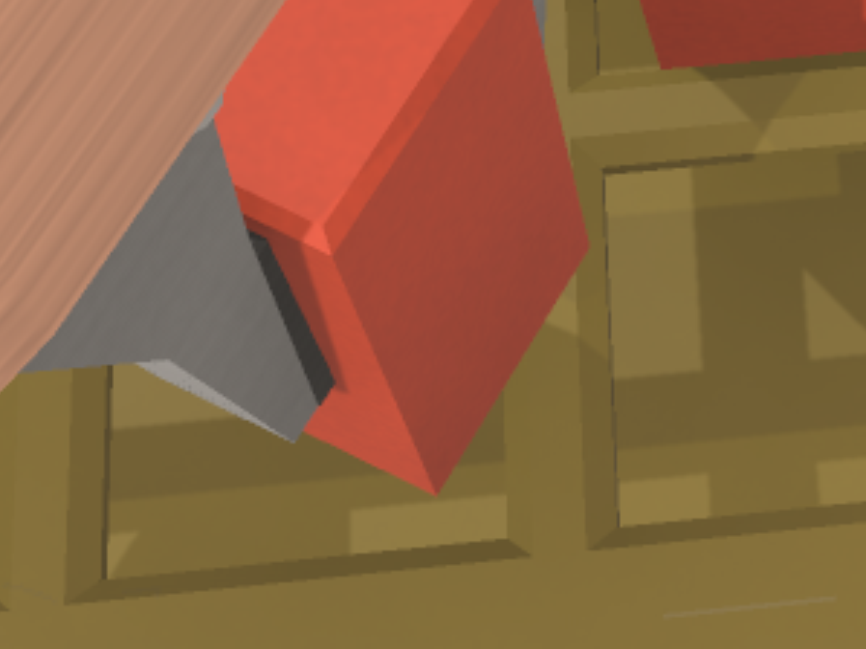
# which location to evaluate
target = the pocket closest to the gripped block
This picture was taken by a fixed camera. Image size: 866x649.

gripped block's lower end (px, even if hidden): [385, 311]
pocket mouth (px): [300, 366]
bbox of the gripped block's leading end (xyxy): [194, 147, 572, 482]
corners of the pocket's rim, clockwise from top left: [105, 206], [493, 169], [503, 532], [94, 574]
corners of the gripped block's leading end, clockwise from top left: [339, 147], [572, 258], [433, 482], [194, 365]
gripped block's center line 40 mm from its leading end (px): [272, 37]
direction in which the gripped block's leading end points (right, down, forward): [-0.09, 0.39, 0.92]
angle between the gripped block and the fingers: 0°
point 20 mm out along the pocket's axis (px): [221, 253]
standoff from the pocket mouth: 9.5 mm
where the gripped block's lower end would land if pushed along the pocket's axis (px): [416, 362]
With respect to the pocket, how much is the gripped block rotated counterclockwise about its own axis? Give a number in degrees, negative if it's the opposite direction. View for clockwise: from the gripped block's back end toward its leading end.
-32
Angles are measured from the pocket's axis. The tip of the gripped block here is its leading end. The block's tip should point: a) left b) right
b
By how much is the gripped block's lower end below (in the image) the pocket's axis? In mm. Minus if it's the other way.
-0.3
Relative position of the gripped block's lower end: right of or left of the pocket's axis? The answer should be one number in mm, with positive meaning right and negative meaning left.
8.2
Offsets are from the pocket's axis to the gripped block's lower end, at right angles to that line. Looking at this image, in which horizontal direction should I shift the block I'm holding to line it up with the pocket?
To the left.
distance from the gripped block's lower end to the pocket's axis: 8.2 mm
